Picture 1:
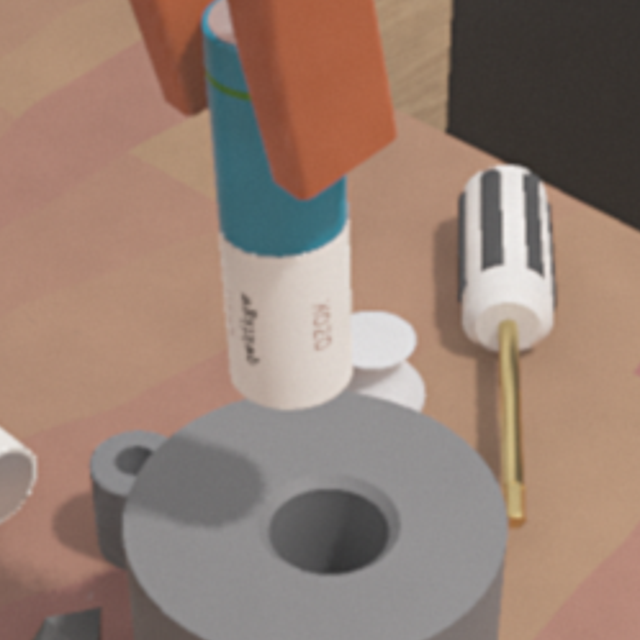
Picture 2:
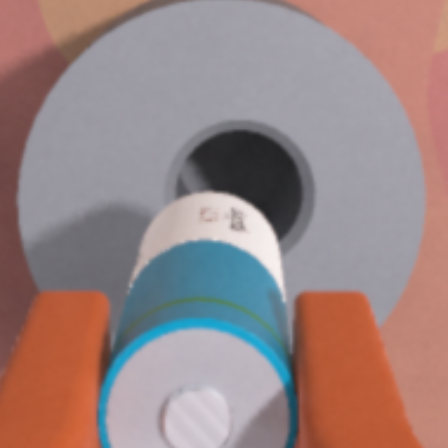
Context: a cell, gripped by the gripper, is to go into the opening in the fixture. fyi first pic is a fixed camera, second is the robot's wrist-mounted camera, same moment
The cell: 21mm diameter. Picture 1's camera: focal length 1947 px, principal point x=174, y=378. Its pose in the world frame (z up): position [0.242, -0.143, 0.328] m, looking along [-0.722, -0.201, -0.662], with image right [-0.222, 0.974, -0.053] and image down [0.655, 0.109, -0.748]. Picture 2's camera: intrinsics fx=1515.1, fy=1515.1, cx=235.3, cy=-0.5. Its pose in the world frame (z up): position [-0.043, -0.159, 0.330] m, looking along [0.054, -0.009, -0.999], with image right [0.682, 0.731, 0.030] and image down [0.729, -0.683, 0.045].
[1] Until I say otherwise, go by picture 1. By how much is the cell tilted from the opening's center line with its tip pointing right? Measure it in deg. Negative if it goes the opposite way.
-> 2

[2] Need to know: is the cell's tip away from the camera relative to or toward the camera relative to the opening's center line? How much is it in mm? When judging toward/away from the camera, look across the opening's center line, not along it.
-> away, 2.3 mm

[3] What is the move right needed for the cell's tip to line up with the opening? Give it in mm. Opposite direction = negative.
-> 6.4

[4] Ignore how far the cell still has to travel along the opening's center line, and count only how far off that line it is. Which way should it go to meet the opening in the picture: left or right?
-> Right
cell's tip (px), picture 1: x=291, y=370
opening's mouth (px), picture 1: x=328, y=523
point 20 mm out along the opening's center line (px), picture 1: x=328, y=444
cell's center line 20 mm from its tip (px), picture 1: x=286, y=279
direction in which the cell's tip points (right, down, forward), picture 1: [0.08, 0.76, 0.65]
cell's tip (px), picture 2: x=209, y=261
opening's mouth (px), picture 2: x=239, y=195
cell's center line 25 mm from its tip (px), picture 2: x=206, y=305
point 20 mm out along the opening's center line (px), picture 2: x=243, y=216
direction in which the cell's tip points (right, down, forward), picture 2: [0.00, -0.06, 1.00]
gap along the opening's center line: 35.5 mm
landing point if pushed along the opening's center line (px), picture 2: x=207, y=216
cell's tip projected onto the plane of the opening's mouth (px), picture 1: x=293, y=514
